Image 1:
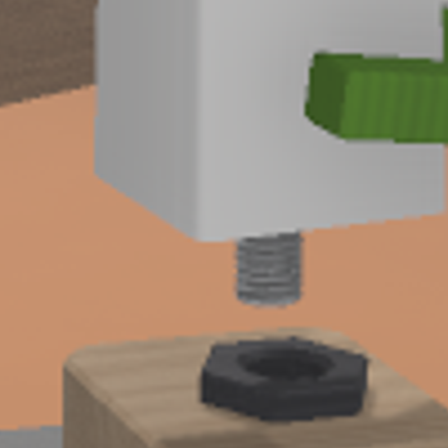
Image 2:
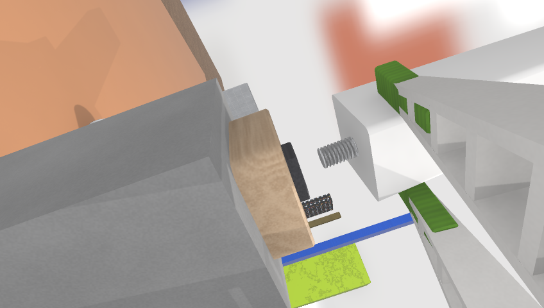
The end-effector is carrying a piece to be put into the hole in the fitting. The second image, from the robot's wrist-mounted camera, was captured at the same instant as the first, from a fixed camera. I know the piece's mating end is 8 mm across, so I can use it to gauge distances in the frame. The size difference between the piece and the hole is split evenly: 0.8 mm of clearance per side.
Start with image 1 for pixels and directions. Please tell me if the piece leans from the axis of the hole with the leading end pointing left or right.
Right
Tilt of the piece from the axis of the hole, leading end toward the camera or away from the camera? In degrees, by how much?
Away, 1°
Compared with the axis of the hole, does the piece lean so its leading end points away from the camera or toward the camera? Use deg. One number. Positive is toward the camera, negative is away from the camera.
-1
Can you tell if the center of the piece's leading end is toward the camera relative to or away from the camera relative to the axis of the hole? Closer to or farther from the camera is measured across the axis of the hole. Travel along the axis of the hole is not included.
Toward
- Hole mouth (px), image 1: [286, 363]
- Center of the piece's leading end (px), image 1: [269, 297]
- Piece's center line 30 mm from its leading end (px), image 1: [268, 37]
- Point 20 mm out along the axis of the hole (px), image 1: [293, 196]
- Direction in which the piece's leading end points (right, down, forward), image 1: [-0.06, 0.92, 0.38]
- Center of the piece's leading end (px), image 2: [321, 158]
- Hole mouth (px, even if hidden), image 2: [300, 170]
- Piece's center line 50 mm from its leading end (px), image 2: [453, 109]
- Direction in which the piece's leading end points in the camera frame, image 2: [-0.94, 0.35, 0.01]
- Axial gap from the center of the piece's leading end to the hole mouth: 8.3 mm
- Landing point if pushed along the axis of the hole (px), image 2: [299, 166]
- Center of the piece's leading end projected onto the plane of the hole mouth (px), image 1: [266, 365]
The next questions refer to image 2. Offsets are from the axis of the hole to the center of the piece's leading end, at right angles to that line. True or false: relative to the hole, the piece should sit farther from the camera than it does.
False
